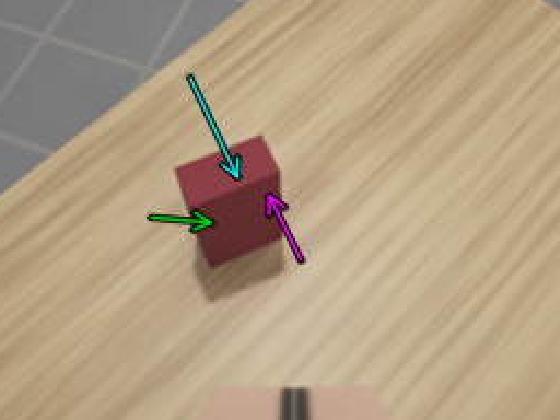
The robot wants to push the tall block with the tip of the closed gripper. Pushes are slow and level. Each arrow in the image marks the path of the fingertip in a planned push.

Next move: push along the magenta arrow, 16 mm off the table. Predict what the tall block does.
It slides, and turns counterclockwise by about 50° (seen from above).

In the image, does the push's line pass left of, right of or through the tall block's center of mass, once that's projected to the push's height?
Right of it

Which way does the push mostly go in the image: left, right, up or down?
up
